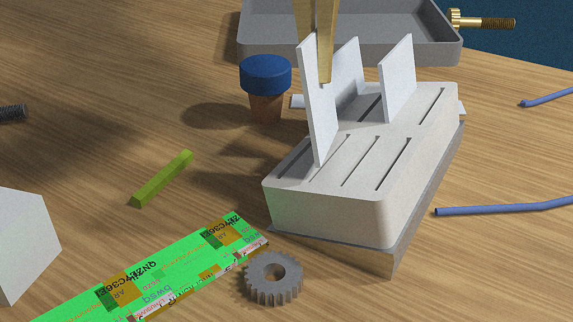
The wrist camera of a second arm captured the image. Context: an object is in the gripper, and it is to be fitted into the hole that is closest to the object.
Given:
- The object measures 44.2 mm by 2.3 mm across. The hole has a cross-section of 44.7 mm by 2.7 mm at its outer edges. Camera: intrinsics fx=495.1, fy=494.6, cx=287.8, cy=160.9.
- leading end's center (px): [328, 146]
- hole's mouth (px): [329, 156]
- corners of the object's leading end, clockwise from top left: [334, 128], [338, 128], [320, 168], [315, 168]
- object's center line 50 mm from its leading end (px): [311, 40]
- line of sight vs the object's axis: 67.0°
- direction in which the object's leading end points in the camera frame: [0.17, 0.90, 0.41]
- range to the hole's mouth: 23.3 cm
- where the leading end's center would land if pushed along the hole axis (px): [329, 155]
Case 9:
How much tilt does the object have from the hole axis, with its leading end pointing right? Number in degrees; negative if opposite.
-2.6
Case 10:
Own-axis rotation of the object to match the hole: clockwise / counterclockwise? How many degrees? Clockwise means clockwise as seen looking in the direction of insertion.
clockwise, 15.8°
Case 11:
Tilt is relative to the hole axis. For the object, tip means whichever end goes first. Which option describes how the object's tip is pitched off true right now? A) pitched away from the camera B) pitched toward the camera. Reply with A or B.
B
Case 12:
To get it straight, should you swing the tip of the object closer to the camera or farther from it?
farther
